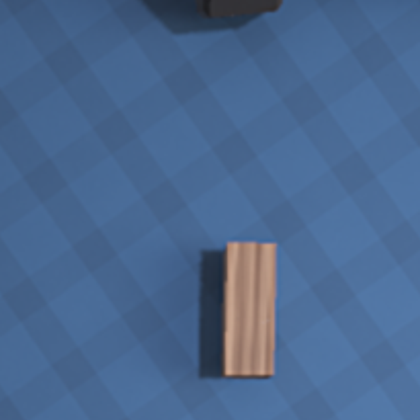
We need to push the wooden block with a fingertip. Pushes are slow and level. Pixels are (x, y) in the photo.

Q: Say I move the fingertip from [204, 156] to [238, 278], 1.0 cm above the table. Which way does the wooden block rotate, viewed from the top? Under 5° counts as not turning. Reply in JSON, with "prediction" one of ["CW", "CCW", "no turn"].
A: {"prediction": "no turn"}
